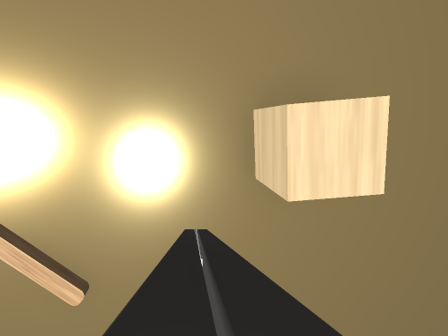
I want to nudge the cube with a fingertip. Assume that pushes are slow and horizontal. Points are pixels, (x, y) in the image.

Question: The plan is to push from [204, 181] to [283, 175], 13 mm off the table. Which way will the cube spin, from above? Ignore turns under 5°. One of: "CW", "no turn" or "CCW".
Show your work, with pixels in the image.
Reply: In the image, it goes mostly right.
The center of mass is at [308, 145]. Projected to the push's height, it's at [297, 143].
The push's line passes below the center of mass.
Pushing right, below the center of mass, turns it counterclockwise.
Answer: CCW
